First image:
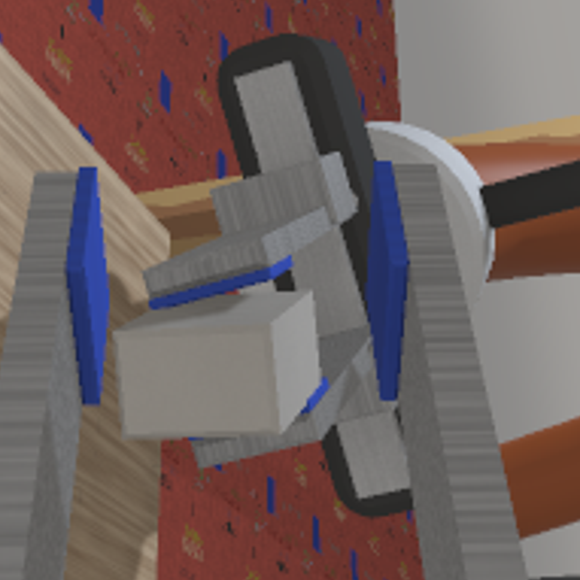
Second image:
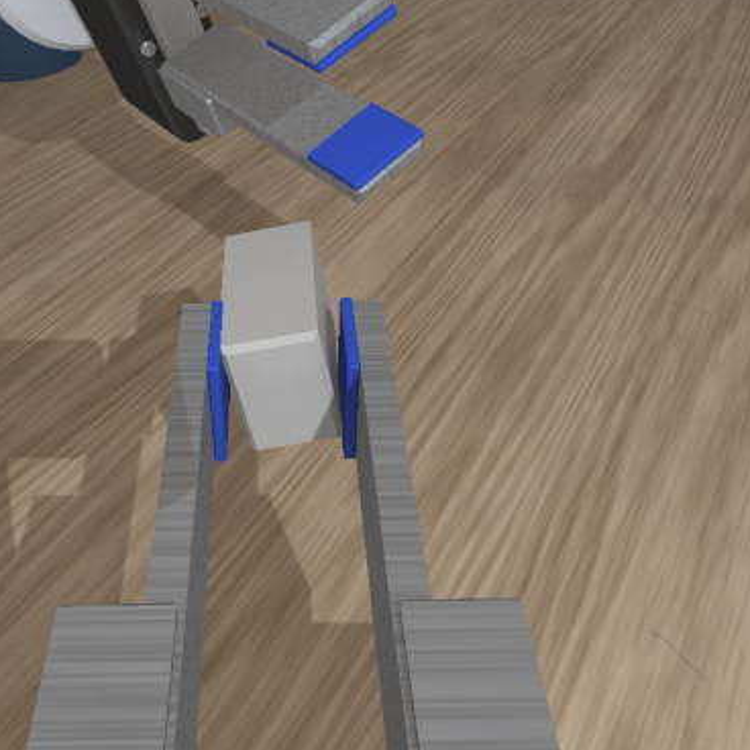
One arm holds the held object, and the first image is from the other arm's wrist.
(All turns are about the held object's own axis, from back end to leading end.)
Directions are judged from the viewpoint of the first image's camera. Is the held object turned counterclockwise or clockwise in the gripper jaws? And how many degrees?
11° clockwise
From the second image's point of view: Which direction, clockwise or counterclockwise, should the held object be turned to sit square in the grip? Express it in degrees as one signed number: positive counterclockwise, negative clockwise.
-11
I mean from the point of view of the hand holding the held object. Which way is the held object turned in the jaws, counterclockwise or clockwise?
counterclockwise
